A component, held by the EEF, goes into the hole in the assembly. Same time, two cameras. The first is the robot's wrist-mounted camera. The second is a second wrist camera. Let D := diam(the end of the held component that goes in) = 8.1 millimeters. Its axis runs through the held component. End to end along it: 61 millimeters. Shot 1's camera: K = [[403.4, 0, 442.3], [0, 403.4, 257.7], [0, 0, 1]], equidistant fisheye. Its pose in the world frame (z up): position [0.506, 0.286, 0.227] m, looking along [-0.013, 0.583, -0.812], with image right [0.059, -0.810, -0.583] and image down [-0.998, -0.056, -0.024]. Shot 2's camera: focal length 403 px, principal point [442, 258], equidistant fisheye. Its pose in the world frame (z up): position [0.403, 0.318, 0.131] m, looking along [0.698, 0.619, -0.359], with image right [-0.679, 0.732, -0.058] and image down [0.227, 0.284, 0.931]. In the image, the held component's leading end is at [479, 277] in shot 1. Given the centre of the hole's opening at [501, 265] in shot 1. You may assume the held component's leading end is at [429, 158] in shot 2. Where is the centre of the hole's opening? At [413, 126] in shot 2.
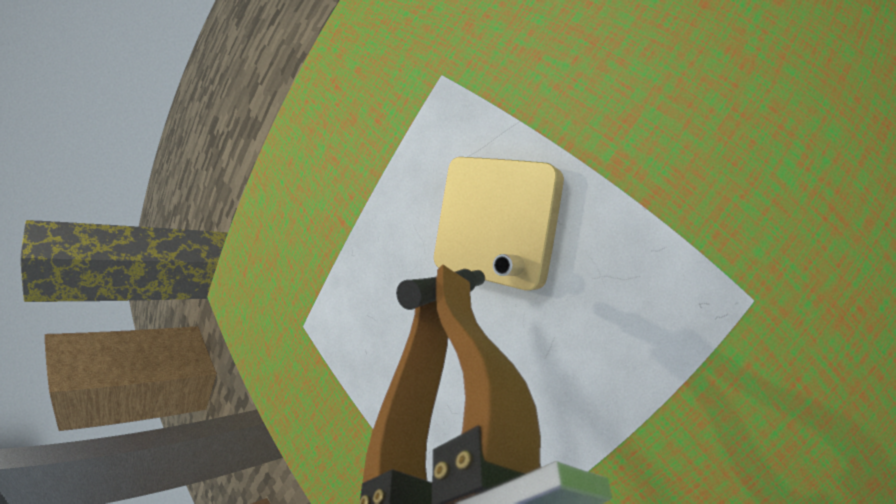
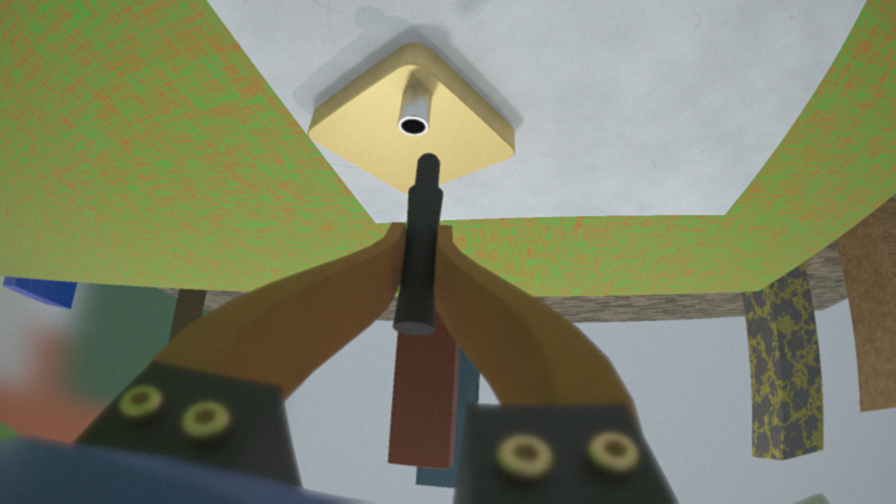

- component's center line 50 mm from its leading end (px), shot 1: [424, 290]

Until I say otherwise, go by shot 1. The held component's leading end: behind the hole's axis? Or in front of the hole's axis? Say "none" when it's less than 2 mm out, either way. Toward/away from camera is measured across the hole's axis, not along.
behind

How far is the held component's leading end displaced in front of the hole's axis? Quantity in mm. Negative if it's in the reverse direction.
-4
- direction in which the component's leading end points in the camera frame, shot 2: [0.05, -0.88, 0.47]
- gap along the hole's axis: 16 mm

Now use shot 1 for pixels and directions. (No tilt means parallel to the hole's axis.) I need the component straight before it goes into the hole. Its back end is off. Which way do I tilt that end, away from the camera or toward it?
Away from the camera.

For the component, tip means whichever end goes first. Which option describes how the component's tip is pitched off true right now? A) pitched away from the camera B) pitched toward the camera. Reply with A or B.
A

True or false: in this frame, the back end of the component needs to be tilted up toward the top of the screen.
True

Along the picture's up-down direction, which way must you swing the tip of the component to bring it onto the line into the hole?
Downward
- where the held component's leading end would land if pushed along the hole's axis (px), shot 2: [432, 123]
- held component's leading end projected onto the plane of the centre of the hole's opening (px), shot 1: [494, 276]
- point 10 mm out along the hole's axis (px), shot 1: [493, 264]
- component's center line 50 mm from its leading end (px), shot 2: [416, 291]
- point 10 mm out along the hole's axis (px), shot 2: [410, 147]
